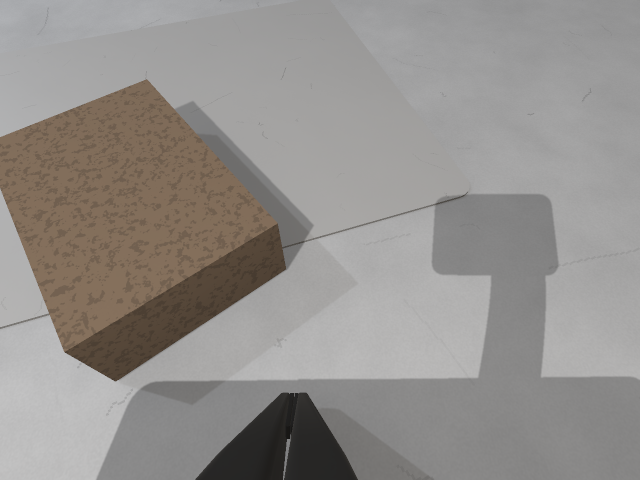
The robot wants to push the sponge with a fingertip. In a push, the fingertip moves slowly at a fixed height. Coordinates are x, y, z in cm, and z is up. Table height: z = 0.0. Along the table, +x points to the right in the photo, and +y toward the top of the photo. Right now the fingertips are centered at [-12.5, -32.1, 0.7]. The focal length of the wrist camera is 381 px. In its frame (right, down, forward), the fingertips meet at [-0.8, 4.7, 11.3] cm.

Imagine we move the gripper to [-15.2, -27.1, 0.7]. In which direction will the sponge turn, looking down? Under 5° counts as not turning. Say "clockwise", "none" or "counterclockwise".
counterclockwise

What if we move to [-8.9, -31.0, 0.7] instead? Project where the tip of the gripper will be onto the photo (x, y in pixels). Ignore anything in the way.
[410, 361]
